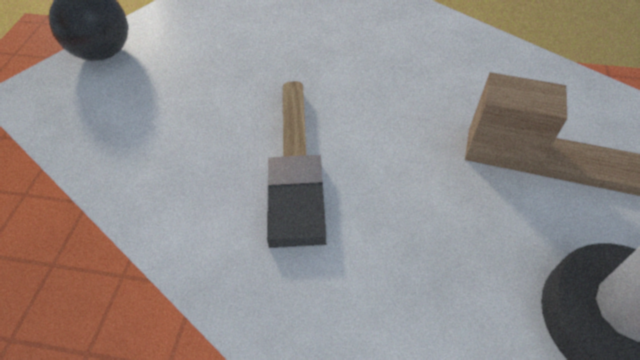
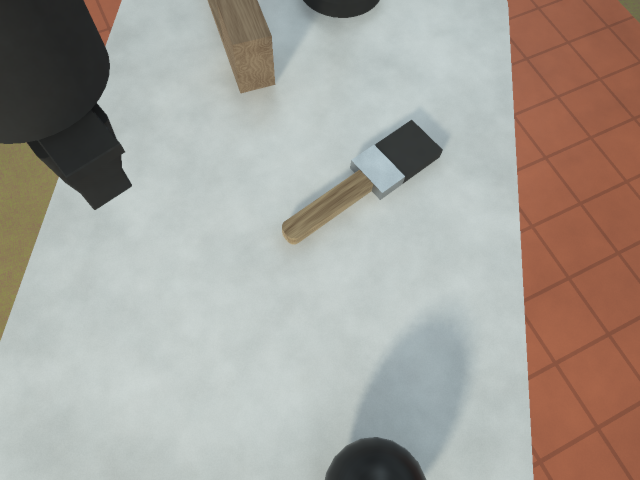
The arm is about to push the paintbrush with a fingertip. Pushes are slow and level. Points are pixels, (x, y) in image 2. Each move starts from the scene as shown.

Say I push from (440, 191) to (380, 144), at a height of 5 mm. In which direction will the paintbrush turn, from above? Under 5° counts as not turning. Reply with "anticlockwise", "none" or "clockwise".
anticlockwise

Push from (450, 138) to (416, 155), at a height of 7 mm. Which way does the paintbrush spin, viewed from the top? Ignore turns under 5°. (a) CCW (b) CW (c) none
c

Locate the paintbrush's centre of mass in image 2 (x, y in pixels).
(369, 177)

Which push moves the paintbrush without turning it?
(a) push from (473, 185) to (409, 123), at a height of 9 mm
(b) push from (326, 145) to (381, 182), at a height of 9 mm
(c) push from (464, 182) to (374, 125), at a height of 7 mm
(b)

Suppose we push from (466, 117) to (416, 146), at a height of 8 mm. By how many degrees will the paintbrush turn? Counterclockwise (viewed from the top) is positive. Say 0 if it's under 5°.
0

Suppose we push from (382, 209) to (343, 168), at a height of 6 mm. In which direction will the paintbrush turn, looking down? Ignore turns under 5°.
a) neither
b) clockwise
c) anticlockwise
b

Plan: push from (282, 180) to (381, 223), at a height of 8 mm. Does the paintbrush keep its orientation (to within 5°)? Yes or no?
No

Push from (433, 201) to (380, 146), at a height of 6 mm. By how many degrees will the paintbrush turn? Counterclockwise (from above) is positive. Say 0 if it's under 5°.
29

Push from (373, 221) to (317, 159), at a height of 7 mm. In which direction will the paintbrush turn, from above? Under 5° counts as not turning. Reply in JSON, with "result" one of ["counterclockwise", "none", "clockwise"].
{"result": "clockwise"}

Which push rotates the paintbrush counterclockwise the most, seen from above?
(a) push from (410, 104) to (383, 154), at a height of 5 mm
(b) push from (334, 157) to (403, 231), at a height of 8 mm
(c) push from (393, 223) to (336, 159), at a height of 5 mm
(b)
